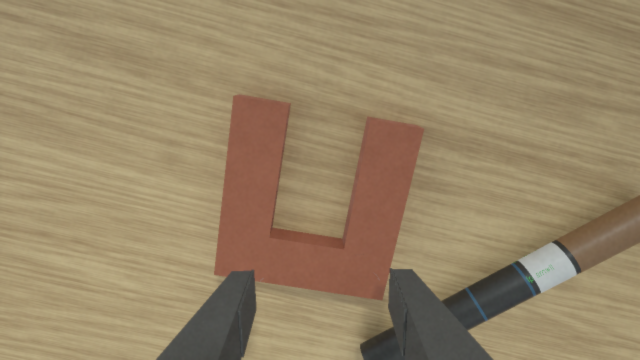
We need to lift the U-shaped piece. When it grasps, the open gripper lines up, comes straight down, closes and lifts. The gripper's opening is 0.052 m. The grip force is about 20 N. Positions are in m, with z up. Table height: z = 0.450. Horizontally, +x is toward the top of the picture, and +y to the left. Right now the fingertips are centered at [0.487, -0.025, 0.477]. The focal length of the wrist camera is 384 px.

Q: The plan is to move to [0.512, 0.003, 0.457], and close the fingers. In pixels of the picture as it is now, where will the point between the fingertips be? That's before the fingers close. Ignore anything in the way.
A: [256, 211]

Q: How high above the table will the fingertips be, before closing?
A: 0.007 m

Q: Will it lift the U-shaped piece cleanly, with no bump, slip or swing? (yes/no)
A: yes

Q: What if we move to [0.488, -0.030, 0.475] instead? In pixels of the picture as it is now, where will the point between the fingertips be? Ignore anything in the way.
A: [335, 283]

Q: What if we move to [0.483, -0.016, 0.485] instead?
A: [298, 311]
